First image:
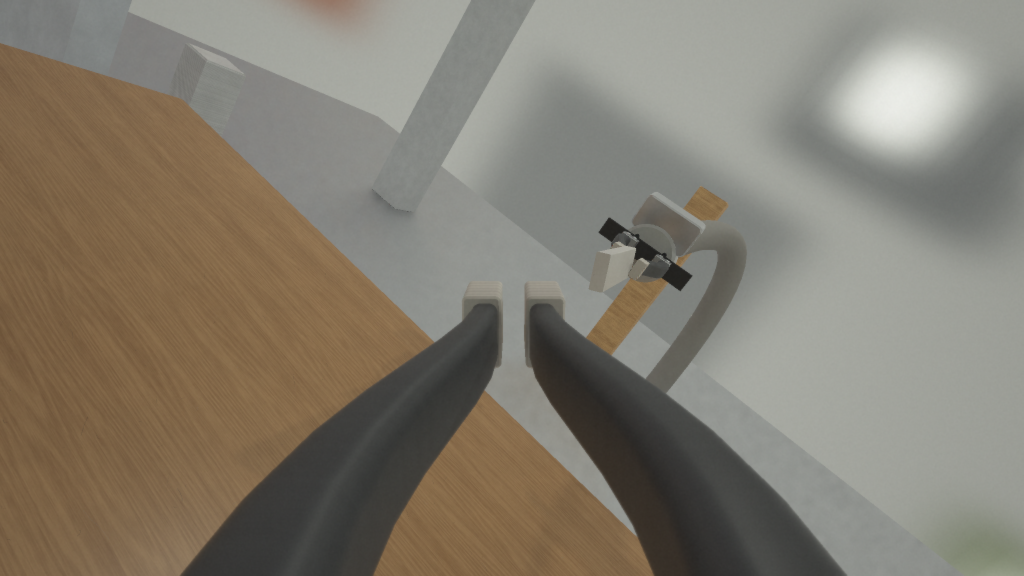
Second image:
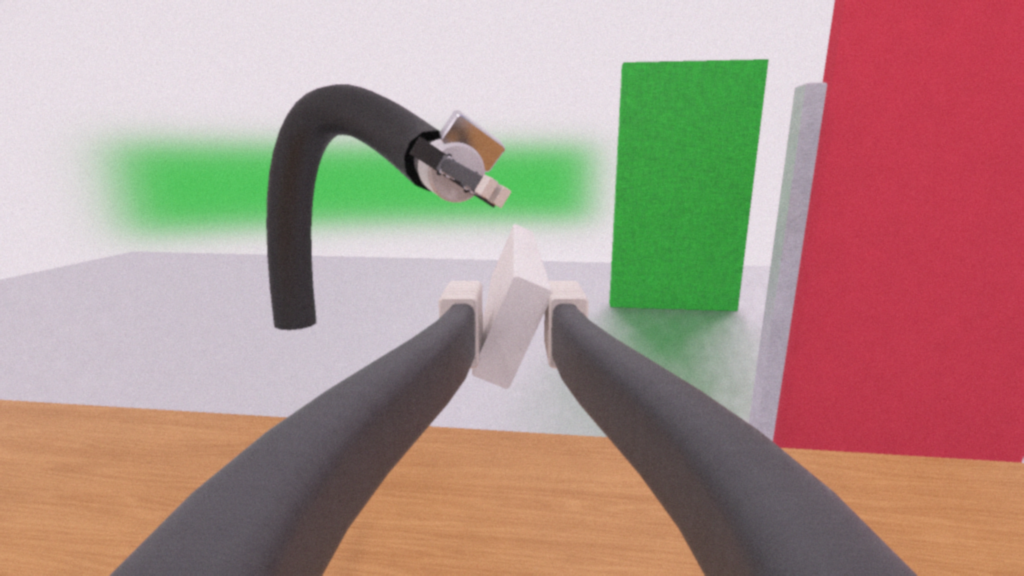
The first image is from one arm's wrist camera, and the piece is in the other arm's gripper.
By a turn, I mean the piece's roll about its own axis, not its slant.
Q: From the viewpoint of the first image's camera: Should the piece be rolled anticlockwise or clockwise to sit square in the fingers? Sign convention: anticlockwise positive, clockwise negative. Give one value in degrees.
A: -23
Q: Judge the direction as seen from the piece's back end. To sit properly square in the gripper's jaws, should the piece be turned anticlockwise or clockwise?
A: Anticlockwise
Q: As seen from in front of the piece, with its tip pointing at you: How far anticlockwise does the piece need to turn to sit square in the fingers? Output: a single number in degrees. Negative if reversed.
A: -23
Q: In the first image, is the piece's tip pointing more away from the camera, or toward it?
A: Toward
